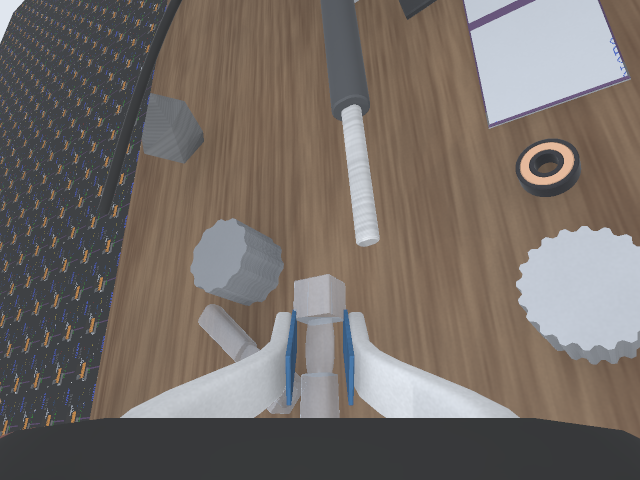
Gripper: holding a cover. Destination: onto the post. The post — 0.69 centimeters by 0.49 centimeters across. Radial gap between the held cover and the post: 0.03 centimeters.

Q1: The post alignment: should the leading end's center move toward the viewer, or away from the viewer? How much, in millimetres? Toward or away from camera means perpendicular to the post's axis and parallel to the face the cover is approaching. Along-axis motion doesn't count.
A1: 10 mm toward
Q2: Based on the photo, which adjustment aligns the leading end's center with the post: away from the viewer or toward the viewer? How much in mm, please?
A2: 10 mm toward
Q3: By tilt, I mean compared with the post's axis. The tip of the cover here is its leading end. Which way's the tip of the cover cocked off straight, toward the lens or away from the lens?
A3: Toward
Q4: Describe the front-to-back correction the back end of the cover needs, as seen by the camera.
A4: Leaning toward the camera
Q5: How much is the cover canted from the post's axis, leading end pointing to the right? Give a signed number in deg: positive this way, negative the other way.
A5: 4
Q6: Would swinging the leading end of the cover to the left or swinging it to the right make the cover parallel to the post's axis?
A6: left
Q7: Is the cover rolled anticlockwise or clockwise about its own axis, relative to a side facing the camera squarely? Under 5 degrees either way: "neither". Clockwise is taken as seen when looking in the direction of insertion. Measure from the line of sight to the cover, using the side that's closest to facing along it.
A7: anticlockwise
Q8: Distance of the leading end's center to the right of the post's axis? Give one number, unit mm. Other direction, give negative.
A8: -15
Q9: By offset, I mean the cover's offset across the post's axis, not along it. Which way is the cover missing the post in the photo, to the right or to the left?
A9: It's missing it to the left.
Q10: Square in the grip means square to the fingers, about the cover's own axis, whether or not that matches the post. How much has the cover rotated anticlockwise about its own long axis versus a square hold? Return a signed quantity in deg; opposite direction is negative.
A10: 32
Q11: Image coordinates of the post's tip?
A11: [368, 242]
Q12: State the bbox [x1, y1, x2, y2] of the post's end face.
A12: [358, 238, 377, 246]
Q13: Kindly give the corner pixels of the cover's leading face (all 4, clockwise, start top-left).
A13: [293, 280], [328, 273], [346, 283], [311, 289]
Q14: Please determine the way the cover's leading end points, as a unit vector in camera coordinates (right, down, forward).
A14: [0.00, -0.91, 0.42]
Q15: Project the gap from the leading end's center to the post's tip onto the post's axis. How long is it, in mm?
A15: 7 mm
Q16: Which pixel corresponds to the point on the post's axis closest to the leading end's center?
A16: [370, 264]
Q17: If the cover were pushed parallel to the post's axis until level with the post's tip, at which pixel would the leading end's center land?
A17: [318, 261]
